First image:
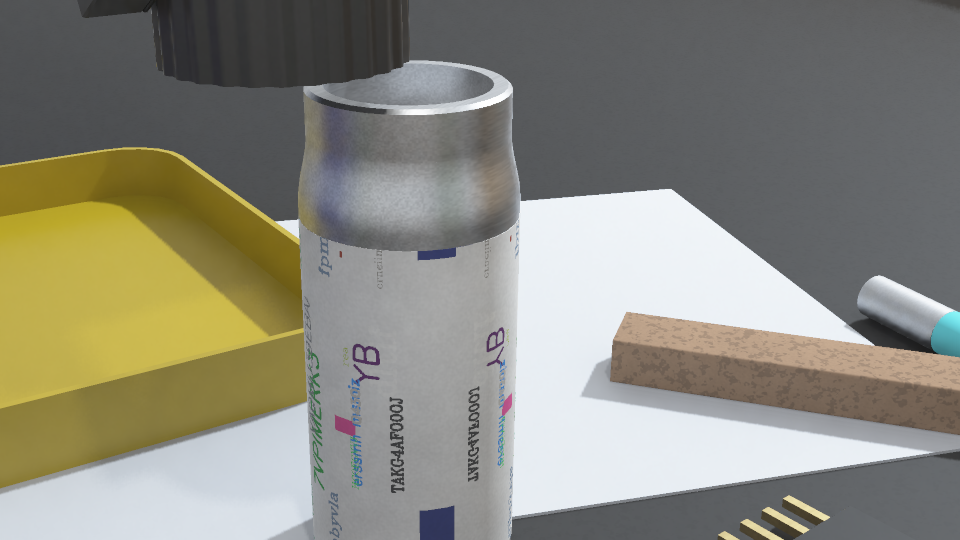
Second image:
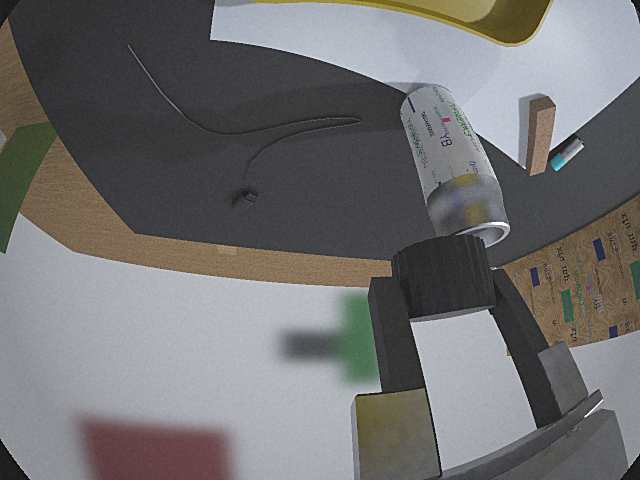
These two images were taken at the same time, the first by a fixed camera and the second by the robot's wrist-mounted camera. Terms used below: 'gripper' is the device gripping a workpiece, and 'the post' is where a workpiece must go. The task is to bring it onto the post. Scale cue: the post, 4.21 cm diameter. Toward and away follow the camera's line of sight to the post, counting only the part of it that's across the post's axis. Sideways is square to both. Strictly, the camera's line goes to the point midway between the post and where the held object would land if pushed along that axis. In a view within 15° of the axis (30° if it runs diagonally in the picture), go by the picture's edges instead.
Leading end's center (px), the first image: (285, 59)
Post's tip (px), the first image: (408, 83)
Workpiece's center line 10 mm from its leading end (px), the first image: (281, 5)
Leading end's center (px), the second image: (438, 255)
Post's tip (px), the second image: (475, 240)
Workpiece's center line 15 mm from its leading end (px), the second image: (442, 285)
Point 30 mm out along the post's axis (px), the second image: (485, 296)
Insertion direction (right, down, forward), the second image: [-0.01, -0.91, 0.40]
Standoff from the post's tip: 7.6 mm
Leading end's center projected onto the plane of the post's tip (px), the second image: (435, 240)
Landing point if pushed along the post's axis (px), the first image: (287, 99)
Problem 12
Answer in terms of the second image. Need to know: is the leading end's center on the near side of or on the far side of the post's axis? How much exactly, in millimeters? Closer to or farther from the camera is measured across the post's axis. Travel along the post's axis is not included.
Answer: Near side, 16.1 mm
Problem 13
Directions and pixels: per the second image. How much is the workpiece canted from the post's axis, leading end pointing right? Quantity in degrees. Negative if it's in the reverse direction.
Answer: -1
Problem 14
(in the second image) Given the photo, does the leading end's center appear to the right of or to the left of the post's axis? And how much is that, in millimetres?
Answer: Left, 20.7 mm
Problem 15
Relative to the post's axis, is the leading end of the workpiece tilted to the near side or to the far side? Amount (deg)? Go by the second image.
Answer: Far side, 1°
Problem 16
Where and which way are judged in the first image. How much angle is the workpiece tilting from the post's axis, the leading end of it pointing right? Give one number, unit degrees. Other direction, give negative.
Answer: +1
